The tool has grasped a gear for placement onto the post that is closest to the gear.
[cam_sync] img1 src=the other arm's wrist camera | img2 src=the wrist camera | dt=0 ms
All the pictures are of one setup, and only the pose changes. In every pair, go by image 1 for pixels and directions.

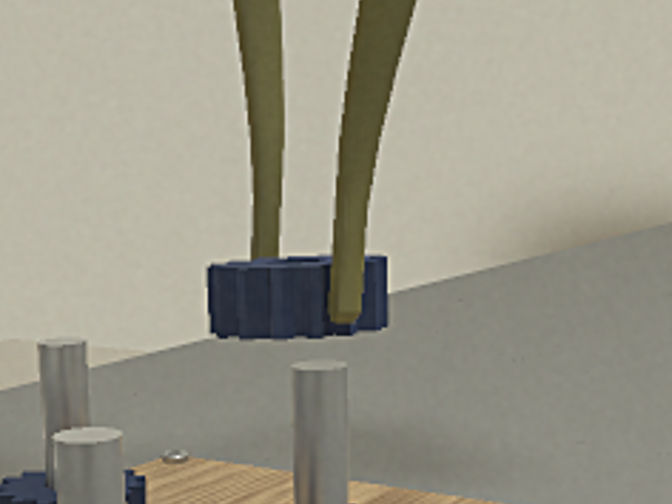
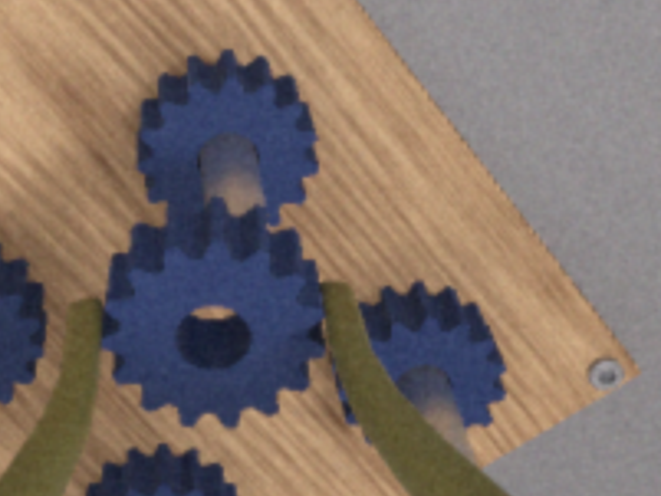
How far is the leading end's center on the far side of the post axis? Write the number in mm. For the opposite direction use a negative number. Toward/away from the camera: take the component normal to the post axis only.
4
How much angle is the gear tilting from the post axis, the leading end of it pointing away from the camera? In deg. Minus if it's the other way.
-2
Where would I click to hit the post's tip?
(319, 365)

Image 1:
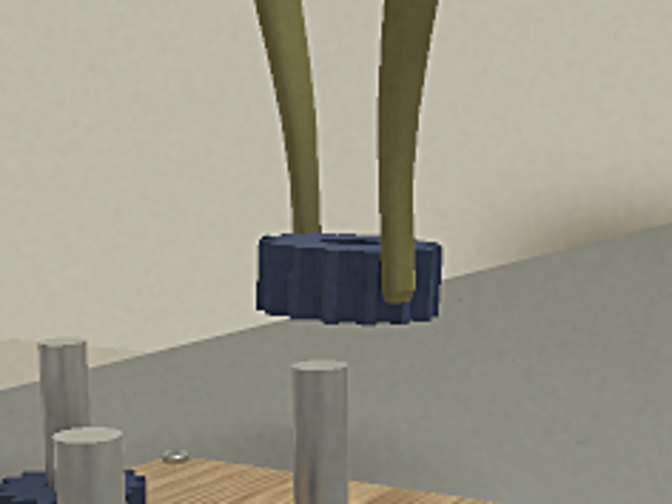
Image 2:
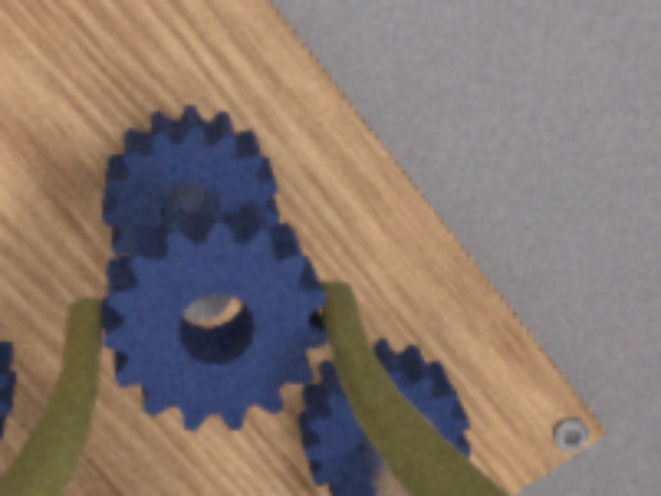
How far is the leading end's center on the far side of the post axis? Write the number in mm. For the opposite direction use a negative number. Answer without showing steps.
1
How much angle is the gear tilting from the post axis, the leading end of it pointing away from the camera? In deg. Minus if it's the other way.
0
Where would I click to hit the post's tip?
(319, 365)

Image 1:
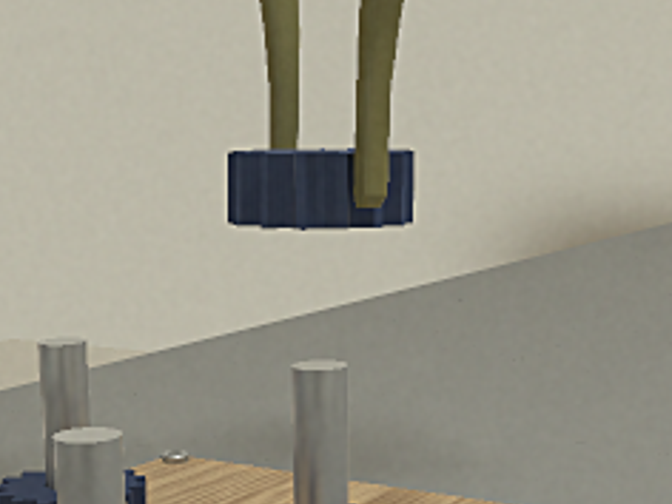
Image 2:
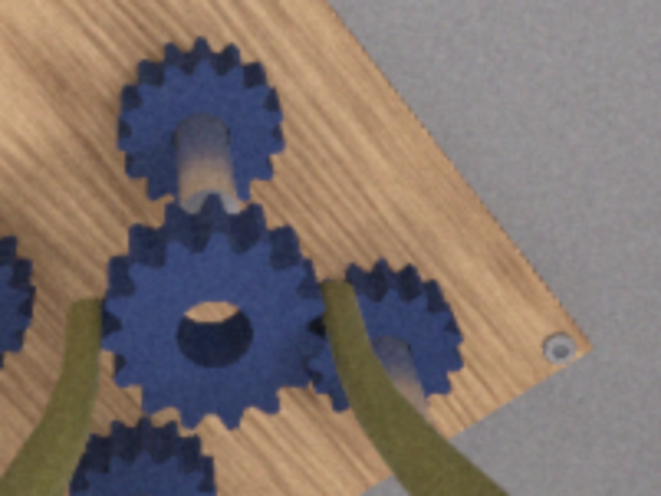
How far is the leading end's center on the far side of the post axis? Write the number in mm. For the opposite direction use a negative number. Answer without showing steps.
1
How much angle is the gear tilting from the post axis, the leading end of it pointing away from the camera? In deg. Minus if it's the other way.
0
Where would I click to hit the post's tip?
(319, 365)

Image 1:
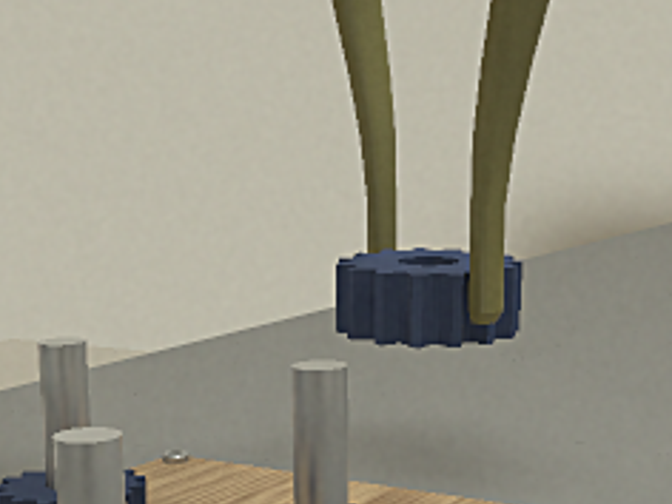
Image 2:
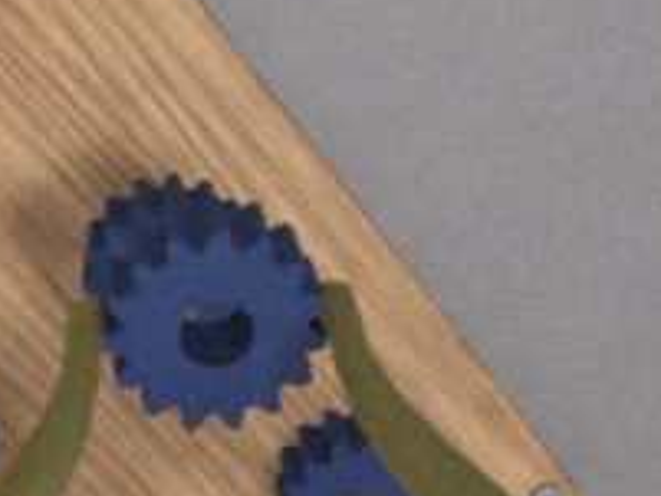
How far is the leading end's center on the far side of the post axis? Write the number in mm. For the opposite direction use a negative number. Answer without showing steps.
3
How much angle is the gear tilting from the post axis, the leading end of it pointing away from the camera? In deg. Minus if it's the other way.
2
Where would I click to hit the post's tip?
(319, 365)

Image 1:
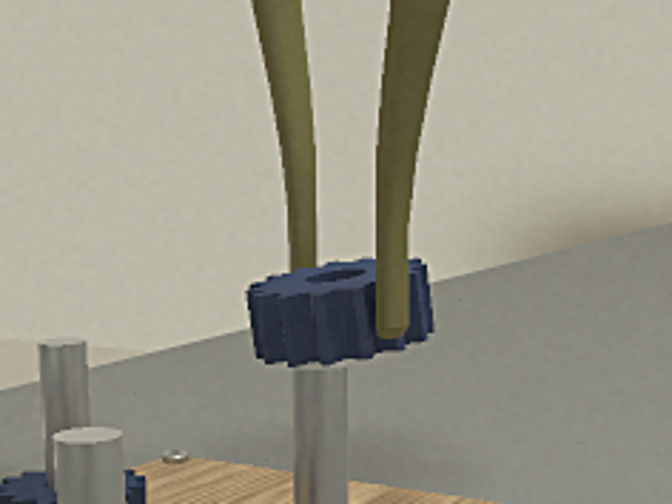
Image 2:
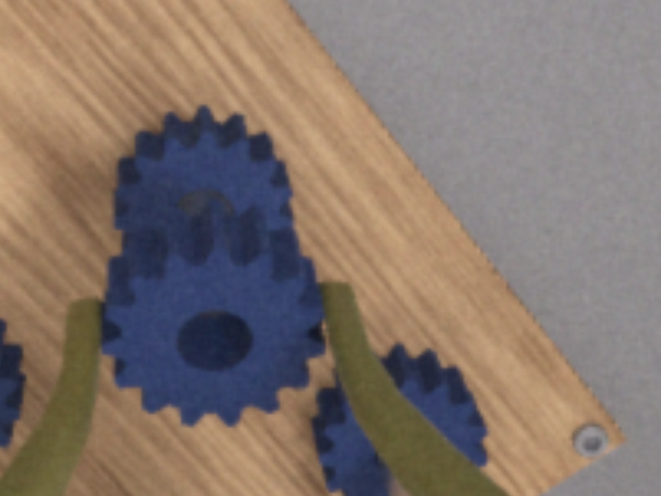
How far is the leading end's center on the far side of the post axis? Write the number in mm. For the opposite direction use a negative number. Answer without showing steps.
2
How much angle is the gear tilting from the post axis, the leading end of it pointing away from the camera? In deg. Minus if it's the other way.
3
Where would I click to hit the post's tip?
(319, 365)
